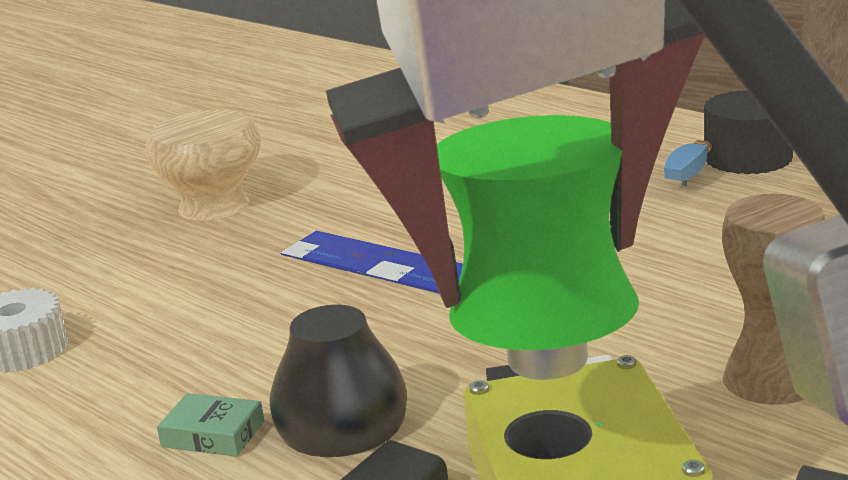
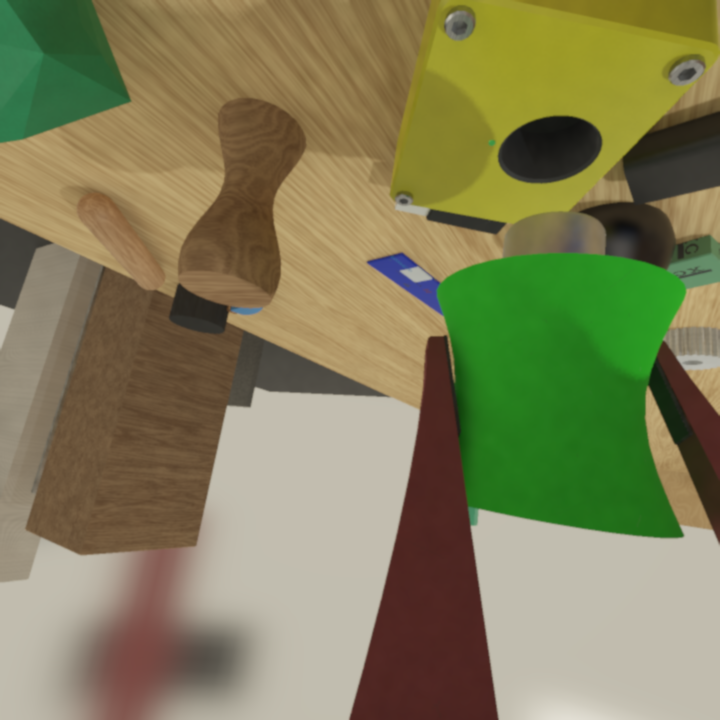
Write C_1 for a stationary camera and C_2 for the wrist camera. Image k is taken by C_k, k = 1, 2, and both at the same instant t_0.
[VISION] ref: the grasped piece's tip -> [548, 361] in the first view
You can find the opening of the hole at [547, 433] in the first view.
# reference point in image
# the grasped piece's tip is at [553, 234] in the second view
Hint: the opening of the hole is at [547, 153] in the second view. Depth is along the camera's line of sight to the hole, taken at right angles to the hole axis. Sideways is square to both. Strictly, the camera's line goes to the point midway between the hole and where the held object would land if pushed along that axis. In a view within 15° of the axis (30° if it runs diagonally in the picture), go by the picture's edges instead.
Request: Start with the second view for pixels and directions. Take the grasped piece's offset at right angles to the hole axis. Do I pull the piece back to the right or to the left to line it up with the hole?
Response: left
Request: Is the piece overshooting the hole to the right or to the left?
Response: right
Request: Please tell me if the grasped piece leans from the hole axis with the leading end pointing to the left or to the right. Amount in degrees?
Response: right, 1°
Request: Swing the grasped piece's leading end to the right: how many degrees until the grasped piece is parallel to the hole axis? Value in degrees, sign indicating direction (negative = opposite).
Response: -1
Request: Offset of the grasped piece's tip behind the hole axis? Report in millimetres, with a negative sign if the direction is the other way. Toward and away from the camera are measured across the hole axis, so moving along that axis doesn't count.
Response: -5.3
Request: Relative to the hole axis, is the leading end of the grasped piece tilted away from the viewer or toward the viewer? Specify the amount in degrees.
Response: toward, 4°
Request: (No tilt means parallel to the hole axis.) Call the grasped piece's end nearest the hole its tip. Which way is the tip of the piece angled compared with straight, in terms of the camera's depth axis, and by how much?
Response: Toward the camera, 4°
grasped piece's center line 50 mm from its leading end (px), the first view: [534, 211]
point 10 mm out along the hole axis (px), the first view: [546, 407]
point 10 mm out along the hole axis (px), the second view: [546, 182]
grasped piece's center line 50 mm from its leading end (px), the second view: [540, 420]
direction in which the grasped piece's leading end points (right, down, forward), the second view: [0.14, -0.97, 0.18]
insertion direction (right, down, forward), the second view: [0.14, -0.96, 0.24]
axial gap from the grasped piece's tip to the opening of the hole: 30.4 mm
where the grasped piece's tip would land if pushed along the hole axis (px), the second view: [557, 138]
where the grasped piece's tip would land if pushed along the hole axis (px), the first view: [553, 443]
